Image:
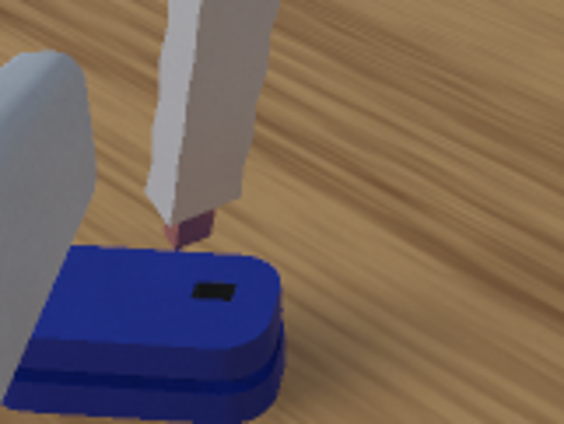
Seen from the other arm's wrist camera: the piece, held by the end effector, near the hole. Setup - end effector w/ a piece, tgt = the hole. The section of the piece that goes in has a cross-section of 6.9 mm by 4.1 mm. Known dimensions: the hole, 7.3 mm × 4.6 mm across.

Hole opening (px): (213, 291)
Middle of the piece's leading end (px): (187, 235)
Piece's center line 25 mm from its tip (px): (202, 141)
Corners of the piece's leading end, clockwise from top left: (162, 233), (198, 219), (211, 236), (175, 251)
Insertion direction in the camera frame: [-0.03, 0.81, 0.59]
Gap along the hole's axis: 17 mm
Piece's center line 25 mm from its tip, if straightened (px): (170, 112)
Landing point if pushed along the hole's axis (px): (196, 308)
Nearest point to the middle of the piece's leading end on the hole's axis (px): (205, 217)
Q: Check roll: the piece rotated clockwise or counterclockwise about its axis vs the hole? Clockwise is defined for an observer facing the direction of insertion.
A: Counterclockwise
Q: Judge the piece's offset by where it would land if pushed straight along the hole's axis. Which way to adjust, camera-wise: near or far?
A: Far.
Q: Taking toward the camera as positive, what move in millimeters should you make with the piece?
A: -4 mm
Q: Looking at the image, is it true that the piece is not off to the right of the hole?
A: Yes
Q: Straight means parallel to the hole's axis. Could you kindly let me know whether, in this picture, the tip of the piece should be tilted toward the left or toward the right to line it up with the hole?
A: The tip should be tilted toward the right.
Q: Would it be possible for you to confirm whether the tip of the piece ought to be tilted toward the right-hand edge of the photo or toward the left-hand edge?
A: It ought to be tilted toward the right-hand edge.
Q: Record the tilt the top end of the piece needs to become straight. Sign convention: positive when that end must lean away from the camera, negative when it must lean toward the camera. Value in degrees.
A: 17°
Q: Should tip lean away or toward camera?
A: toward
